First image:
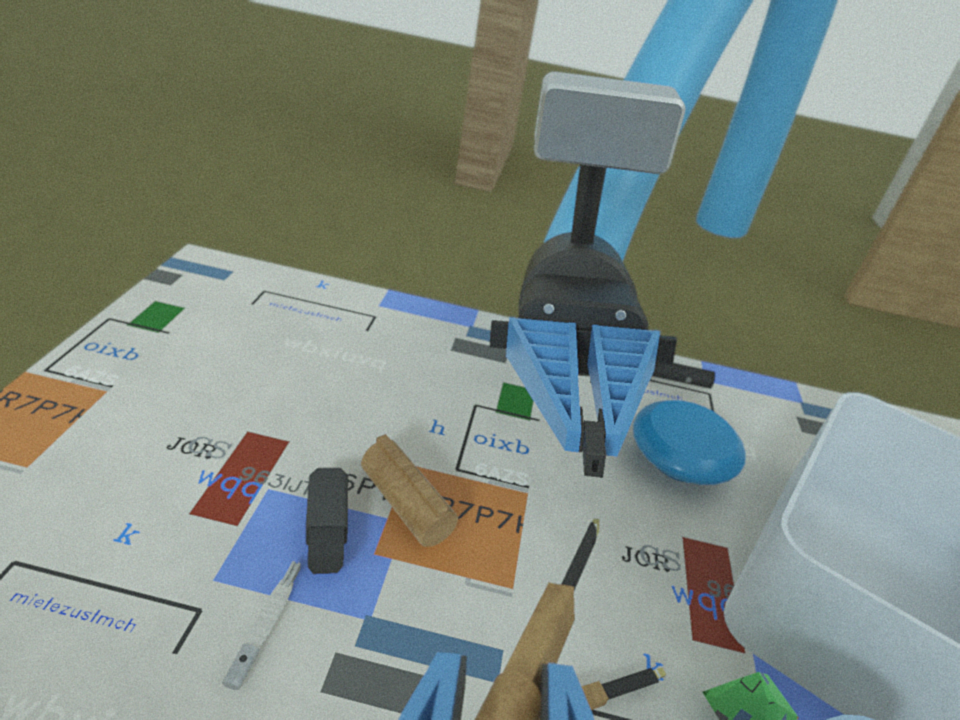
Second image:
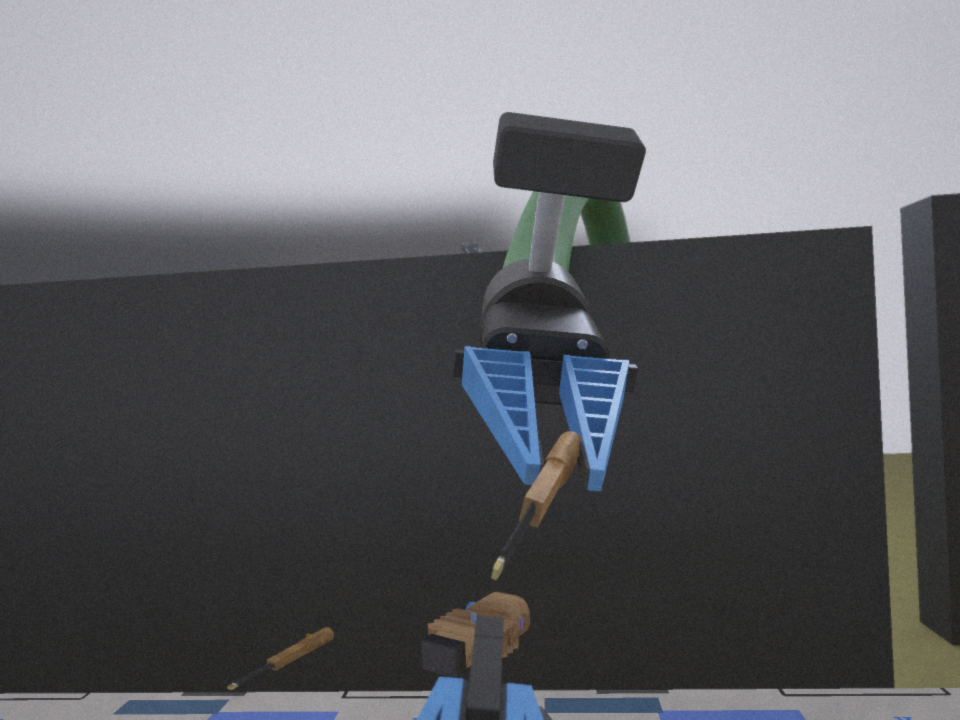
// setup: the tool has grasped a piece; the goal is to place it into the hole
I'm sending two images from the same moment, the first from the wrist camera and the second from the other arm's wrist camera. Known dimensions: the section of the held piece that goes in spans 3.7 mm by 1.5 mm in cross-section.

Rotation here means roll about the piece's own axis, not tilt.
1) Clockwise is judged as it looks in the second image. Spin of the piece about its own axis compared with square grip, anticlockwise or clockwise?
Clockwise
